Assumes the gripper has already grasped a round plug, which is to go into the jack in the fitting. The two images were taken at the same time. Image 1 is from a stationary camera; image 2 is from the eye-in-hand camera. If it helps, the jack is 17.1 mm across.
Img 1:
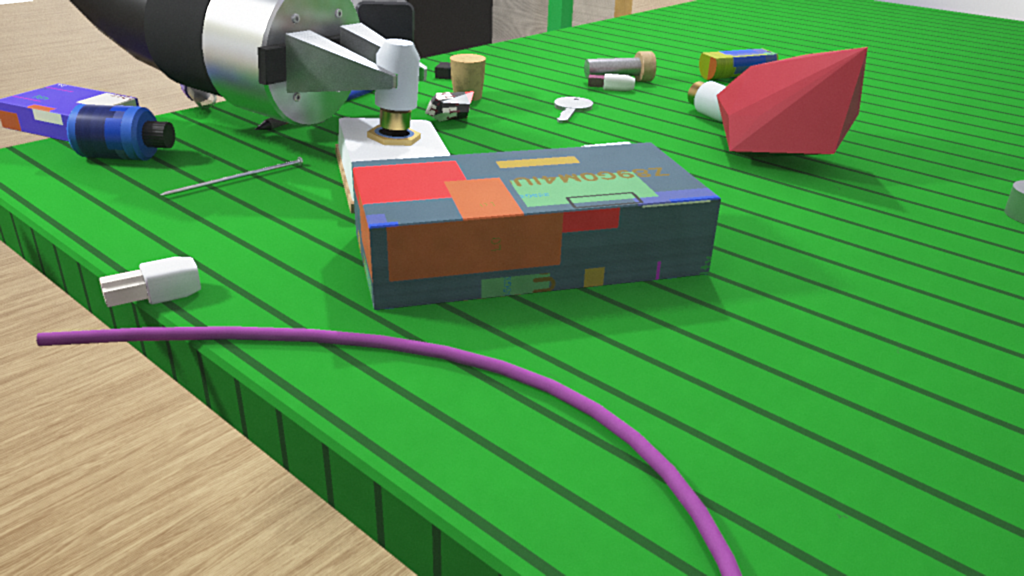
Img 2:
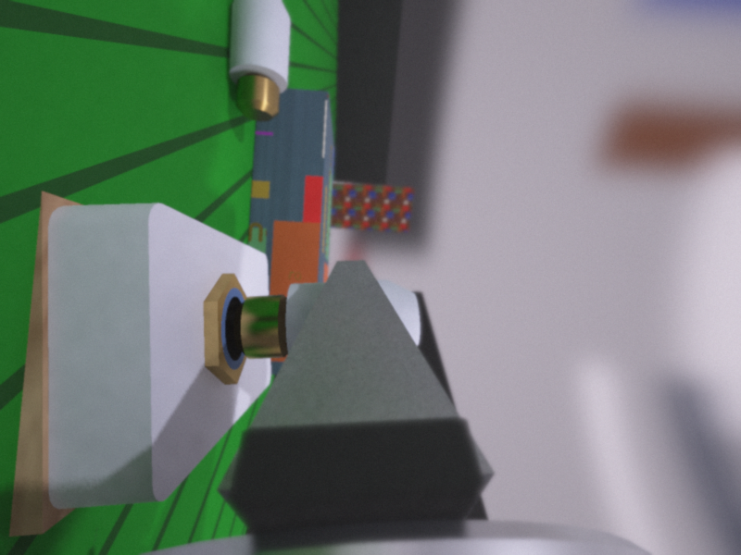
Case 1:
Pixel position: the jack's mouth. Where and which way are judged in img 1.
(394, 132)

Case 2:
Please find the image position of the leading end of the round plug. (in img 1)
(394, 129)

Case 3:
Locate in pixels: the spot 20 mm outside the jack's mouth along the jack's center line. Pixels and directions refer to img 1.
(396, 96)

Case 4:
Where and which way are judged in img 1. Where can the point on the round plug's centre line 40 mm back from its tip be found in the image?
(398, 55)

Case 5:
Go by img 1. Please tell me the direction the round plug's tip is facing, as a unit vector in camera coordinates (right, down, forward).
[-0.11, 0.88, 0.45]

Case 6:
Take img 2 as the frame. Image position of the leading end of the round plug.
(241, 327)

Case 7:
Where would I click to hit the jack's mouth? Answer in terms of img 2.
(235, 328)

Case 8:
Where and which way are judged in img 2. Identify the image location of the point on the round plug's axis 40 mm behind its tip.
(389, 320)

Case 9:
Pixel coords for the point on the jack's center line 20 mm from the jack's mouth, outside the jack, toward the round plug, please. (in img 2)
(311, 324)

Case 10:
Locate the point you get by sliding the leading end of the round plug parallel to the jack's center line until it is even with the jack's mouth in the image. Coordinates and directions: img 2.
(235, 328)

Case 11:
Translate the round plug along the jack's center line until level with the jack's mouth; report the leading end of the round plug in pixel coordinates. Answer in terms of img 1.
(394, 132)
